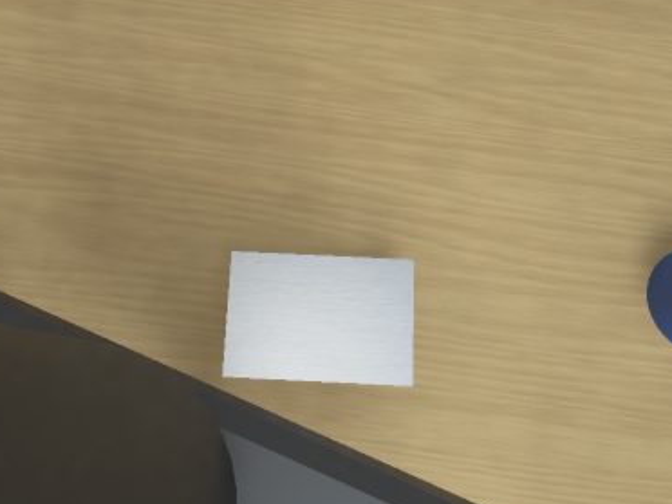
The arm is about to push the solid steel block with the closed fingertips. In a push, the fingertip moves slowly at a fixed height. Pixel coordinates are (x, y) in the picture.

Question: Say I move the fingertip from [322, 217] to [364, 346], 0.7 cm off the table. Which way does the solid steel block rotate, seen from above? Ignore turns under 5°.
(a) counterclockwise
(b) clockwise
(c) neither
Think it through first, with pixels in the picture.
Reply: In the picture, it goes mostly down.
The center of mass is at [318, 320].
The push's line passes right of the center of mass.
Pushing down, right of the center of mass, turns it clockwise.
Answer: b
